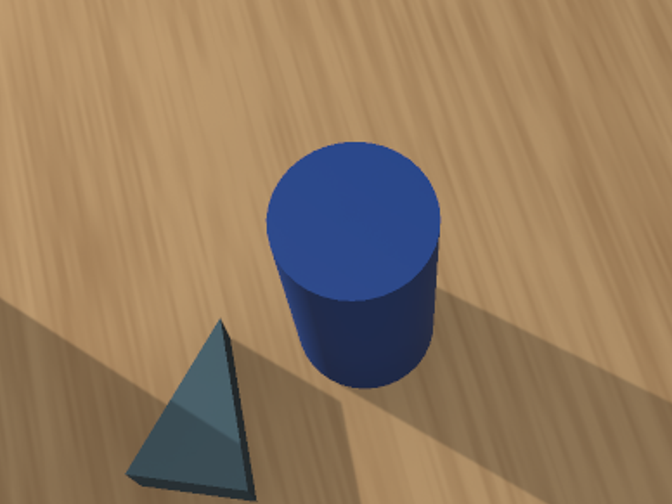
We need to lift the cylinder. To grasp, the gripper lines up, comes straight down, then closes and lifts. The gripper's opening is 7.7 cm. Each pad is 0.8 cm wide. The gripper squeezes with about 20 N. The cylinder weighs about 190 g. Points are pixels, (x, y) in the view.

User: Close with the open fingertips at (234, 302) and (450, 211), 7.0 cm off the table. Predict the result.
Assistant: It's held firmly, and lifts cleanly.
